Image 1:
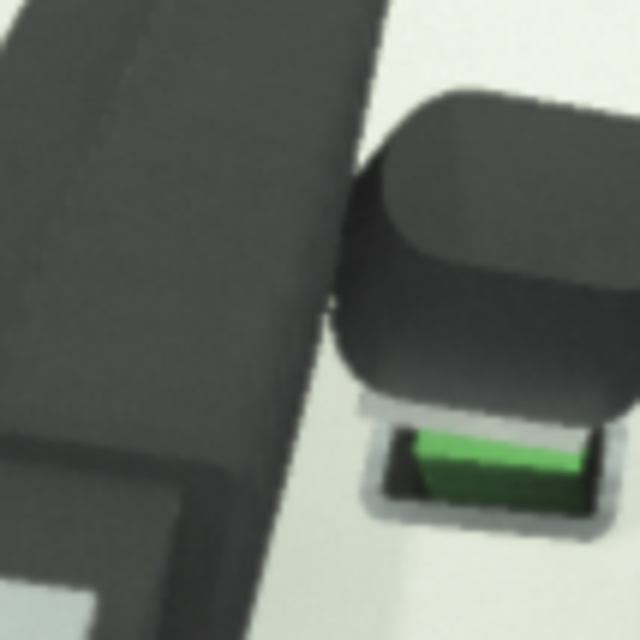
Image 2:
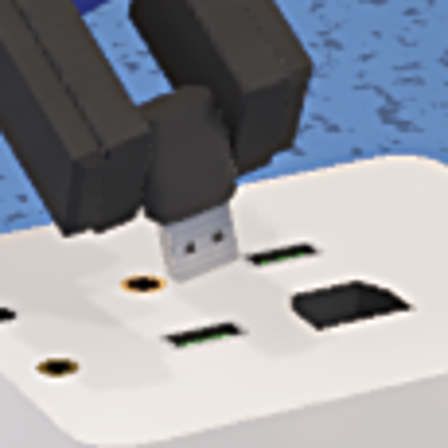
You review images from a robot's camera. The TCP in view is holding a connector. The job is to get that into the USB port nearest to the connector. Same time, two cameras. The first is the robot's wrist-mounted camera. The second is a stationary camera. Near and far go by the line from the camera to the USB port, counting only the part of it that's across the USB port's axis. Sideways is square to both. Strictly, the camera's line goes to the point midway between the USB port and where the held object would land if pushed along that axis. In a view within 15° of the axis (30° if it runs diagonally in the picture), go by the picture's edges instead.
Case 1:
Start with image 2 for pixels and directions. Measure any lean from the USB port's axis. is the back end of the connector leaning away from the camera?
no
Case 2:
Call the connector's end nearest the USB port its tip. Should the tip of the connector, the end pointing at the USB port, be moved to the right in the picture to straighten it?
No
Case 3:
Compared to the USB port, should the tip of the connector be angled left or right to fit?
Left.
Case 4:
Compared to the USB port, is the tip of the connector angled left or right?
Right.
